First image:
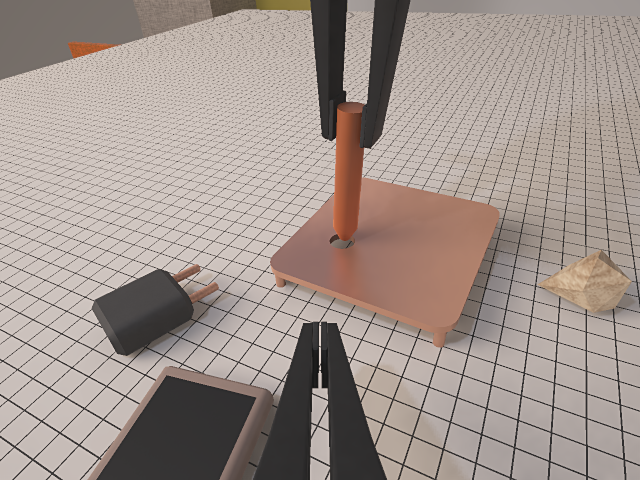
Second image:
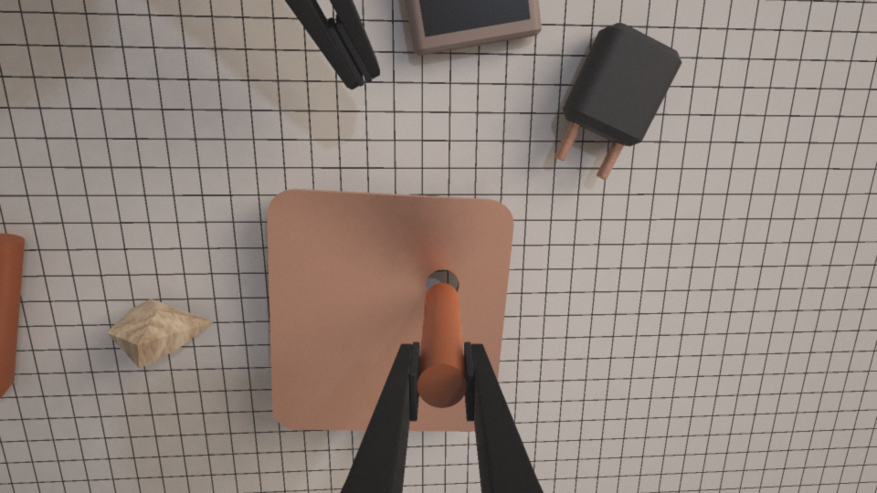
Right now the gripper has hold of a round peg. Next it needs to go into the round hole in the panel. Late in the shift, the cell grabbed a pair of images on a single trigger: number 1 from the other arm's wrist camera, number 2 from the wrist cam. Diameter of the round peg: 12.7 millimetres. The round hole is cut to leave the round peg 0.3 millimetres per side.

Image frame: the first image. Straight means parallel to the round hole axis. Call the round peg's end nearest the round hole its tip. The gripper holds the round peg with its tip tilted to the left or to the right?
The tip is tilted to the left.

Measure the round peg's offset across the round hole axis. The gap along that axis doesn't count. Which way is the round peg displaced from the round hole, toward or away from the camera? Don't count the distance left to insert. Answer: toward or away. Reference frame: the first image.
away

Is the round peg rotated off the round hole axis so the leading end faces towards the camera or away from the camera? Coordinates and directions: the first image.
Away
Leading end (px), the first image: (344, 237)
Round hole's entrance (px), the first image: (342, 240)
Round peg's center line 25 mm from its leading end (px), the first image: (347, 197)
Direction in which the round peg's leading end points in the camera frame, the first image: [-0.01, 0.78, 0.63]
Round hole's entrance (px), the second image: (442, 285)
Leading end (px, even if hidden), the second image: (441, 291)
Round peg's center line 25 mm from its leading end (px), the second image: (441, 316)
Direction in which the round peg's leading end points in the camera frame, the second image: [0.00, -0.26, 0.97]
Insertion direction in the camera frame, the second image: [-0.07, -0.26, 0.96]
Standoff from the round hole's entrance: 0.3 mm
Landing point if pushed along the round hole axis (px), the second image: (441, 291)
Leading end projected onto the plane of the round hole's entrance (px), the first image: (344, 238)

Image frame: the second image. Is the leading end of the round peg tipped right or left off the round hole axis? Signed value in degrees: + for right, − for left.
4

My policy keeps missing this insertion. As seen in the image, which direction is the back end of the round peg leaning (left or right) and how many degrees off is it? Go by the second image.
Left, 4 degrees
